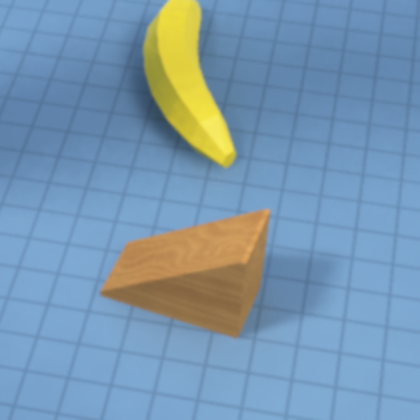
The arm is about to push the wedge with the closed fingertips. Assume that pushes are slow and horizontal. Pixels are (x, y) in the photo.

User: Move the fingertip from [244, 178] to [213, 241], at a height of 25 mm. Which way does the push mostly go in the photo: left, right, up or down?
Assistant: down

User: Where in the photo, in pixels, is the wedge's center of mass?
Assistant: [202, 272]

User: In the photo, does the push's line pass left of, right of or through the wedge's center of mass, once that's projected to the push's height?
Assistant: Through it

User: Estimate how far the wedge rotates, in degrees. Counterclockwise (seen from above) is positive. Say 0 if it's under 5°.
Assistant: 0
